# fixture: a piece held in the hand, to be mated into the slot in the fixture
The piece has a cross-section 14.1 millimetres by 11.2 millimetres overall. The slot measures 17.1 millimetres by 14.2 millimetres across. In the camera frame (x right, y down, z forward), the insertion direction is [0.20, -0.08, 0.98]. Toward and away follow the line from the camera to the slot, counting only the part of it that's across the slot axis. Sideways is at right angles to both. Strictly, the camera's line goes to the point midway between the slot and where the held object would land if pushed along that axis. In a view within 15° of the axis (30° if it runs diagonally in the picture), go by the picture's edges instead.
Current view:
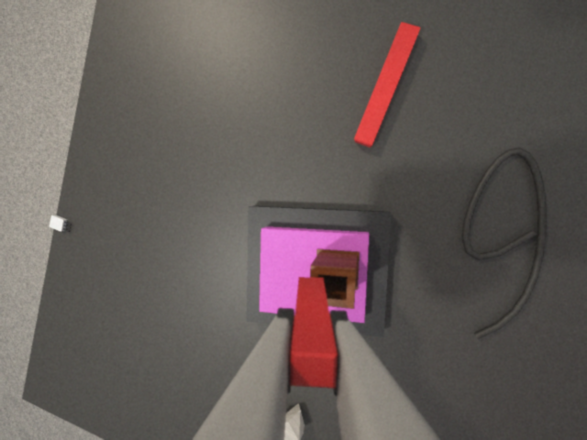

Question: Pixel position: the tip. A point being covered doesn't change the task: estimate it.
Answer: (310, 286)
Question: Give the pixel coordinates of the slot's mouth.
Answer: (332, 287)
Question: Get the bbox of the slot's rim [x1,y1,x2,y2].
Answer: [317, 274, 347, 300]
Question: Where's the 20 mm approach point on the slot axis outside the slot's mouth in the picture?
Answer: (329, 298)
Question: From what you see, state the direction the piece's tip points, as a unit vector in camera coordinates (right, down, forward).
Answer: [0.04, -0.09, 1.00]
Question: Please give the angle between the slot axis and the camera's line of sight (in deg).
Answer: 17
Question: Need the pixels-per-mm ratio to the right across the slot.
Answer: 1.7
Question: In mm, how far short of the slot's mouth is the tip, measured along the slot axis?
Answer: 2.8 mm
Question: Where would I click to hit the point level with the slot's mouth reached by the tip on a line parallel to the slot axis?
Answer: (311, 284)
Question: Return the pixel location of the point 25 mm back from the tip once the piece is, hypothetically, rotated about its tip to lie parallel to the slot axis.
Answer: (303, 300)
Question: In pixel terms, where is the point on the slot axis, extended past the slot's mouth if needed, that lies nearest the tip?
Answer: (331, 288)
